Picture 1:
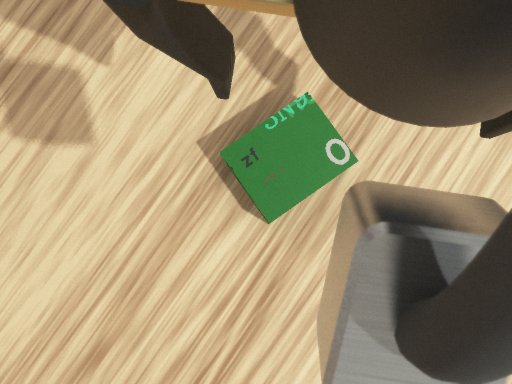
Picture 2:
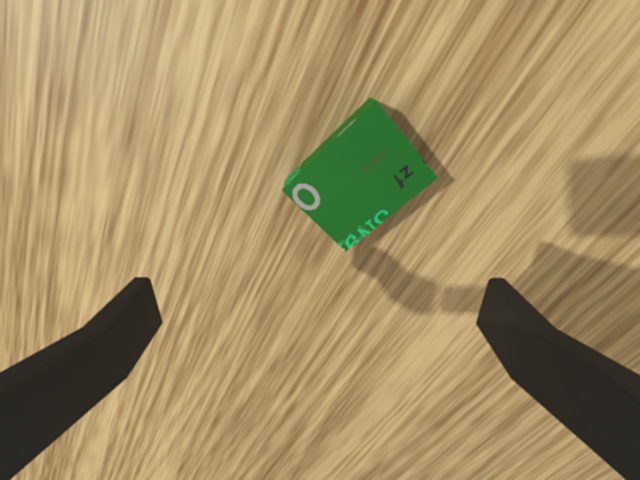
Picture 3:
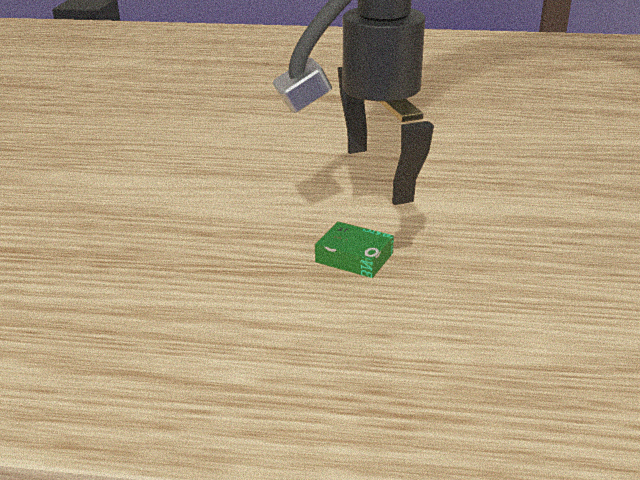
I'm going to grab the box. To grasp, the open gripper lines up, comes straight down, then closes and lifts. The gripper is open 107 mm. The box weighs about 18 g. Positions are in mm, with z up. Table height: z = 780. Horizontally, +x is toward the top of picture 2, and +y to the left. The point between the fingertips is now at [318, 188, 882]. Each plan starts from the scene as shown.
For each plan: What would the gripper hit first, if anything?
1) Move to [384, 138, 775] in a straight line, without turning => The table
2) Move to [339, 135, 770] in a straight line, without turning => The box
